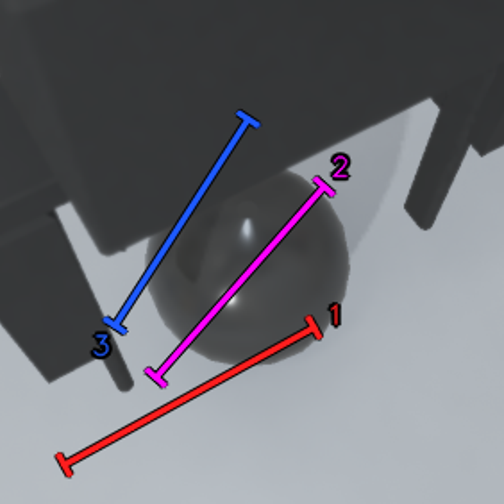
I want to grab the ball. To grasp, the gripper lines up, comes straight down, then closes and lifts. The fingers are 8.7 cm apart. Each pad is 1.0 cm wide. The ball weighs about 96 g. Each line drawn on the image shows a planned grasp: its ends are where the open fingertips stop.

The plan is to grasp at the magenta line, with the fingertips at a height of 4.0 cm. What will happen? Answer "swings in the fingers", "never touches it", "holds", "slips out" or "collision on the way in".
holds
